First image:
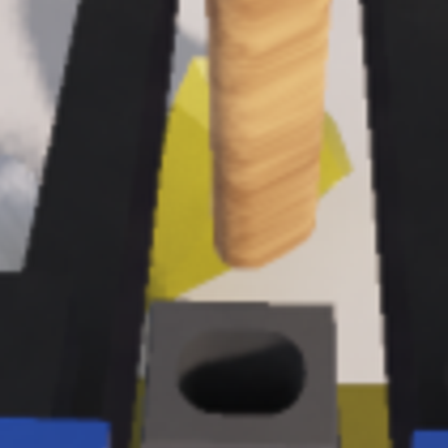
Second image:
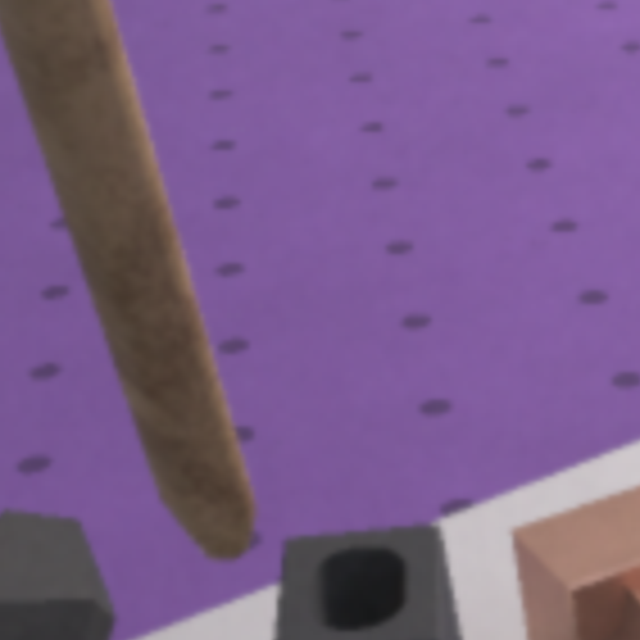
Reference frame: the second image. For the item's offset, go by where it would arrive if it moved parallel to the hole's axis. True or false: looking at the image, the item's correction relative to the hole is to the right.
True

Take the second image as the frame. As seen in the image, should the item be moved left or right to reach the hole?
Right

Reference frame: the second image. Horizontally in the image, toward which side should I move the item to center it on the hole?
The right.

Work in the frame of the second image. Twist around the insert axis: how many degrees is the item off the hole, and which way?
29°, counterclockwise

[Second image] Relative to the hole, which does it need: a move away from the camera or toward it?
toward
